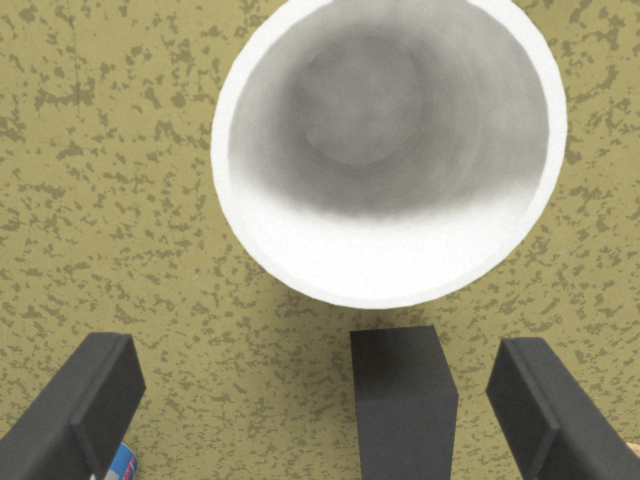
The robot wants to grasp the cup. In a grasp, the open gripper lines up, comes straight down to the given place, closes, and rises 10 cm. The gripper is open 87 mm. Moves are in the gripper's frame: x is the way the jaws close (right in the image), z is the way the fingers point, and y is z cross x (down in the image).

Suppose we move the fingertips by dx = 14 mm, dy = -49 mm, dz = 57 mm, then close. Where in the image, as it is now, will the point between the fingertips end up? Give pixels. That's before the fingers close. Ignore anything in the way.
[364, 112]

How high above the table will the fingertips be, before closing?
35 mm

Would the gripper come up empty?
No.
